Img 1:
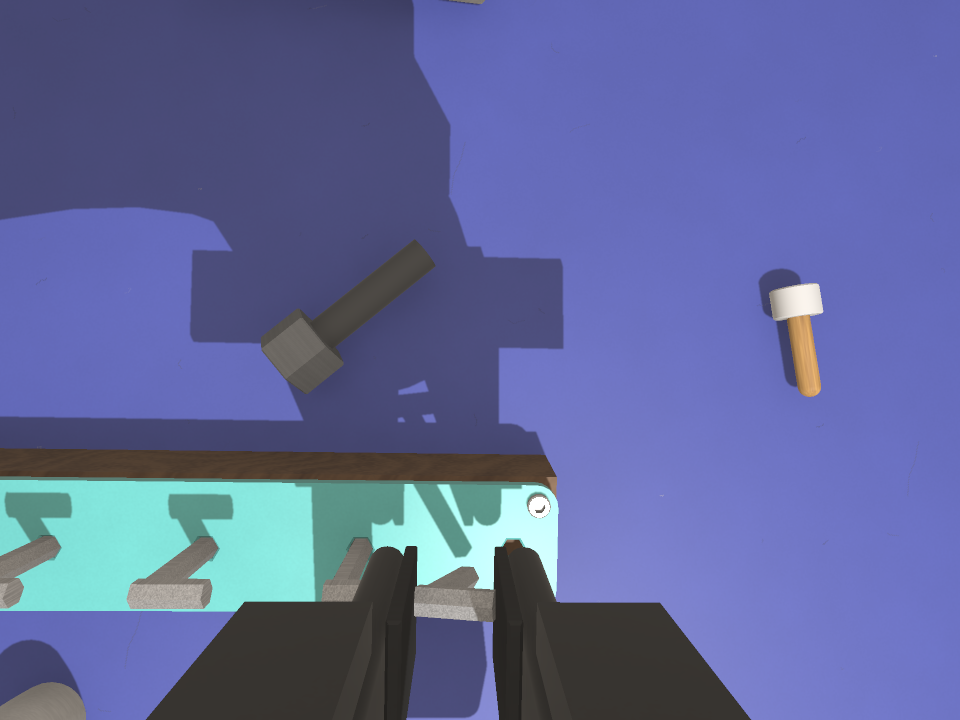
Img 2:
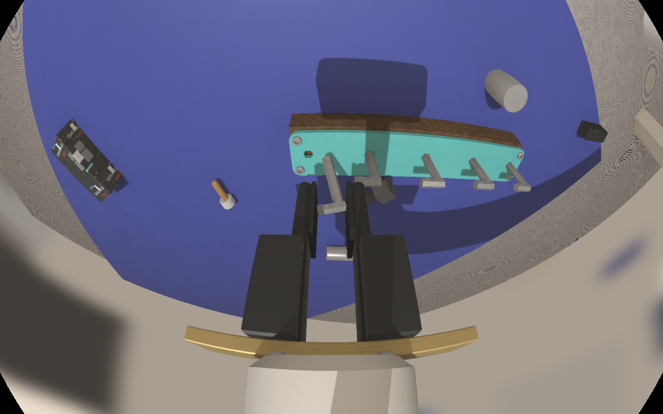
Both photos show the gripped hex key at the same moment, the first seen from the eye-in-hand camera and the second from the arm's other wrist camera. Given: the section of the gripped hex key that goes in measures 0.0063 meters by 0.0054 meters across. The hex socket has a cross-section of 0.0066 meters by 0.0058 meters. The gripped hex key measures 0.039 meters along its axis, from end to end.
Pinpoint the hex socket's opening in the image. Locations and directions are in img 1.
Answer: [513, 550]
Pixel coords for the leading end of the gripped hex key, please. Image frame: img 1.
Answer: [467, 577]
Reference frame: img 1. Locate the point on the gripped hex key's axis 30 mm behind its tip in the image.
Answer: [439, 596]
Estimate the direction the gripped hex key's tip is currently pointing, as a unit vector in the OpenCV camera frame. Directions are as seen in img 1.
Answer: [0.18, 0.23, 0.96]
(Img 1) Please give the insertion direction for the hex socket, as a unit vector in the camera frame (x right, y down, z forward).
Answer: [-0.03, -0.03, 1.00]
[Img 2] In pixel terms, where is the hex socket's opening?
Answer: [308, 154]
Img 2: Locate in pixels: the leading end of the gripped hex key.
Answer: [326, 158]
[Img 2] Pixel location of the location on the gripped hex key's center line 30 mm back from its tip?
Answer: [337, 197]
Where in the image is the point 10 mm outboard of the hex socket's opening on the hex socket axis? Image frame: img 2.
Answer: [307, 163]
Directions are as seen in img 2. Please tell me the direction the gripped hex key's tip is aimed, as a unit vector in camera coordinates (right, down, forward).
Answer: [-0.21, -0.85, 0.47]
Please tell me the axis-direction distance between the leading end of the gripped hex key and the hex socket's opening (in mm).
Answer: 9.8 mm
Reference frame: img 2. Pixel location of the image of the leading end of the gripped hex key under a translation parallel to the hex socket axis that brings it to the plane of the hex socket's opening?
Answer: [326, 150]
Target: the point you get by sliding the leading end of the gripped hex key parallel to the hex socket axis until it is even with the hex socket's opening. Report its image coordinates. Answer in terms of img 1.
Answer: [467, 563]
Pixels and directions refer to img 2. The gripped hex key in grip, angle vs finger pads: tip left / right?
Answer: left
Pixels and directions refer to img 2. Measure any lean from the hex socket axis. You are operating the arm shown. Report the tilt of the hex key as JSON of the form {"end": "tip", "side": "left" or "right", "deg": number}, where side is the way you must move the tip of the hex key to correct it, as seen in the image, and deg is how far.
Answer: {"end": "tip", "side": "right", "deg": 14}
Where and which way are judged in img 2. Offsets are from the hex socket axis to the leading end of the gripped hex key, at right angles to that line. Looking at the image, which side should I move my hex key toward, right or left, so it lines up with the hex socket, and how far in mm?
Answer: Left, 12.1 mm
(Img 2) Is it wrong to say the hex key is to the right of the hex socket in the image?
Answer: No
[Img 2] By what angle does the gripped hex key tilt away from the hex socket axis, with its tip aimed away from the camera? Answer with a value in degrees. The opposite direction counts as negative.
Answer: -13
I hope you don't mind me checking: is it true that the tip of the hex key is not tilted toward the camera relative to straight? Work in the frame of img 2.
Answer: No
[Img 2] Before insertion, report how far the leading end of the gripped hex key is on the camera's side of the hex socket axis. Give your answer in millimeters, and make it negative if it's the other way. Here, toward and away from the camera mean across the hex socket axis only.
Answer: 5.0
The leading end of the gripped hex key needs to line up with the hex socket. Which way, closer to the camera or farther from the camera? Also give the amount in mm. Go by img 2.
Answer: farther, 5.0 mm
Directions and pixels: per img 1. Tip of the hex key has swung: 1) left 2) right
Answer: 2
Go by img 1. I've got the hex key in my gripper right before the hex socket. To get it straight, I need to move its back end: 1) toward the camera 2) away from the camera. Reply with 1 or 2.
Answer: 2
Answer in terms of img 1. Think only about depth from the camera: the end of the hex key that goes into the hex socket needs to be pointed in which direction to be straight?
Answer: Toward the camera
